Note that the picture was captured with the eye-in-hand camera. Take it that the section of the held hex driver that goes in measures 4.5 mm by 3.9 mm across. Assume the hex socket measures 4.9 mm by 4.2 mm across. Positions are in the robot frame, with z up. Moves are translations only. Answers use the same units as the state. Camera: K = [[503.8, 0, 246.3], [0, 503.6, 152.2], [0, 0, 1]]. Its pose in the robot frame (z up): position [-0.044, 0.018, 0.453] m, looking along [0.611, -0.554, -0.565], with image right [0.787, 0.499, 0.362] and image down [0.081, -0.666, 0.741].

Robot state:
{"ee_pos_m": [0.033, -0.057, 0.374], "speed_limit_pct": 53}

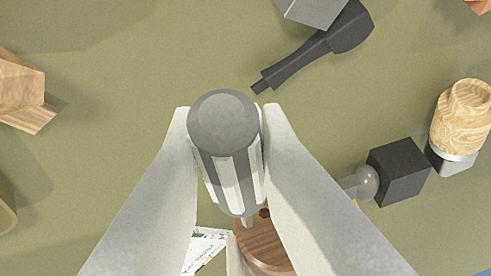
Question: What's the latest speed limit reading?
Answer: 53%
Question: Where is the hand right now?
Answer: [0.033, -0.057, 0.374]
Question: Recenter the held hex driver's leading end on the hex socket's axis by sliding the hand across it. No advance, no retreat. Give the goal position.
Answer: [0.039, -0.051, 0.371]
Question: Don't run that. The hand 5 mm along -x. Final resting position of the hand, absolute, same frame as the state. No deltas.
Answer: [0.028, -0.057, 0.374]
